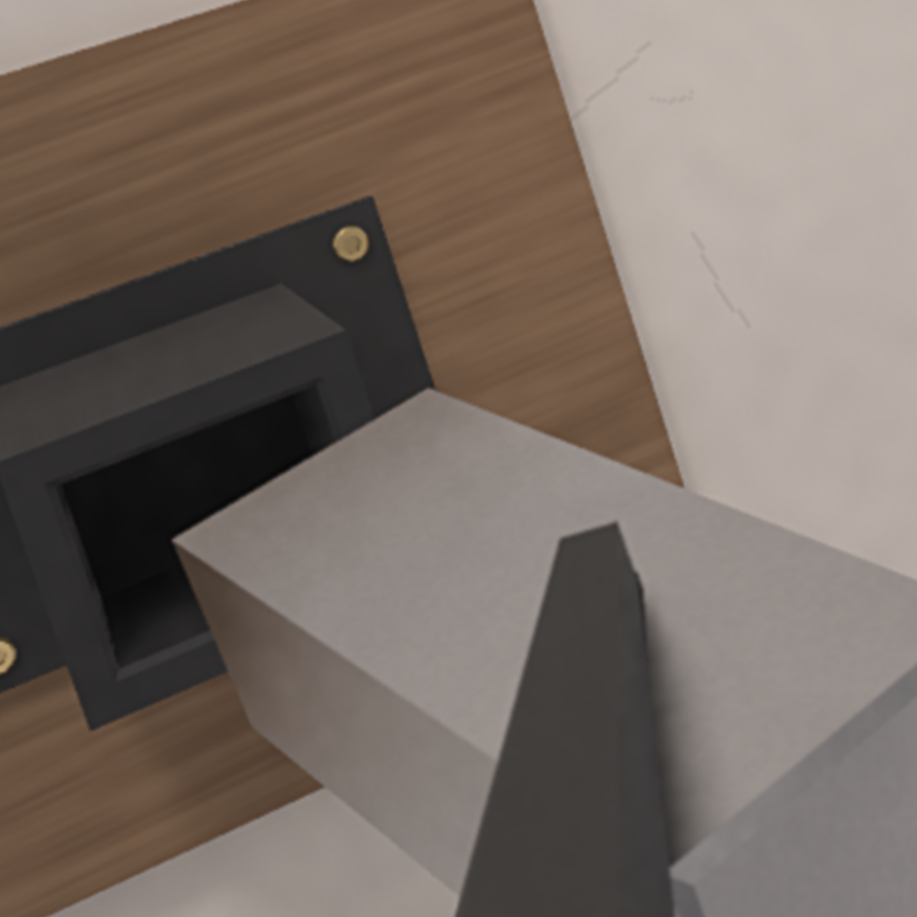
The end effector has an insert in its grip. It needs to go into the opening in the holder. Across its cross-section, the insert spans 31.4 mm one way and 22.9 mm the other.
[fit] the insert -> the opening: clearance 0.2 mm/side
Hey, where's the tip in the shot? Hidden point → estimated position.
x=337, y=550

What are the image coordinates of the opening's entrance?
x=220, y=526

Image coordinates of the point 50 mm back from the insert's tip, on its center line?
x=598, y=702

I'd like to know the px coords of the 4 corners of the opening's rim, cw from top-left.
x=55, y=487, x=317, y=386, x=376, y=562, x=120, y=671

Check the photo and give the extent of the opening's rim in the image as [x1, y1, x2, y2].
[55, 386, 376, 671]

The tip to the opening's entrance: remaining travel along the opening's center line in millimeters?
27.3 mm

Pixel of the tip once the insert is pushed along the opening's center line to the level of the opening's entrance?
x=294, y=493

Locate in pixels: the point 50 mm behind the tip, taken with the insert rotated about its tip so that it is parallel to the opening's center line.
x=454, y=702

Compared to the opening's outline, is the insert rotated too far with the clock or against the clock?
against

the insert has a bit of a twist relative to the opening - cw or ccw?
ccw

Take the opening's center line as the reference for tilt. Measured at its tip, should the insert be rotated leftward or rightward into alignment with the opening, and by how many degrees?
Rightward, 15.3°

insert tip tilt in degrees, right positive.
-15.3

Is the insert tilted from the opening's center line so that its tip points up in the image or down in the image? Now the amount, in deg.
up, 2.5 deg

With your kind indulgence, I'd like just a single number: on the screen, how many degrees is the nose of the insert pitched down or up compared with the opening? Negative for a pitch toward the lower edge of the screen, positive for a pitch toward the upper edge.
+2.5°

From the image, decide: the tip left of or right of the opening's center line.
right

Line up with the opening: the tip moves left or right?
left

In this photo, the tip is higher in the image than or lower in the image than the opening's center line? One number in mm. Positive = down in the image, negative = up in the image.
-3.2

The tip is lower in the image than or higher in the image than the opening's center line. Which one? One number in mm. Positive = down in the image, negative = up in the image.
-3.2

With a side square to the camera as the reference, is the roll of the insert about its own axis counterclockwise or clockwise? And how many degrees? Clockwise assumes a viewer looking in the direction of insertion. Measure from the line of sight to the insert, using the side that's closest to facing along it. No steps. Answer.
clockwise, 32.4 deg
